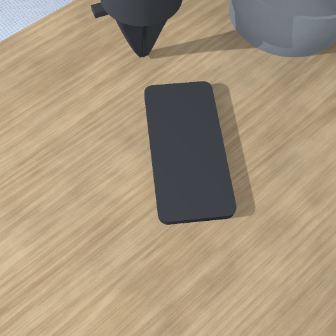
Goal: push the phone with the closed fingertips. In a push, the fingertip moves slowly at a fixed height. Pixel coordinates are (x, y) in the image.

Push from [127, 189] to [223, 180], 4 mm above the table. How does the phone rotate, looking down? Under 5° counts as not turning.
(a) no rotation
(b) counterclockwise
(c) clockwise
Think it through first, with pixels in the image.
In the image, it goes mostly right.
The center of mass is at [186, 147].
The push's line passes below the center of mass.
Pushing right, below the center of mass, turns it counterclockwise.
Answer: b
